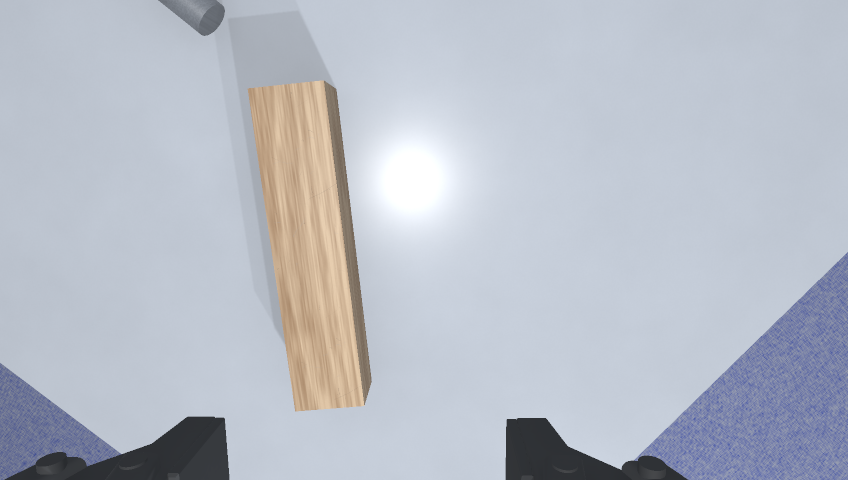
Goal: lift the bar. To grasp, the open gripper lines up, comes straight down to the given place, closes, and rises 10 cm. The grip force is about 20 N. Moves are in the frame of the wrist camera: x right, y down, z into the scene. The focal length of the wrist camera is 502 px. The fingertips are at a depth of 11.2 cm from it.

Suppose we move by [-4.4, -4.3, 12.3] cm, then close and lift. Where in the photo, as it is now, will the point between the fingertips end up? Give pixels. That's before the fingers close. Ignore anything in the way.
[302, 256]

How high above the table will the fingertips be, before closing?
3.7 cm

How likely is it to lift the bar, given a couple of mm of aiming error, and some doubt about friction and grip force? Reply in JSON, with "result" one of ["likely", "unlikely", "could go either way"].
{"result": "unlikely"}
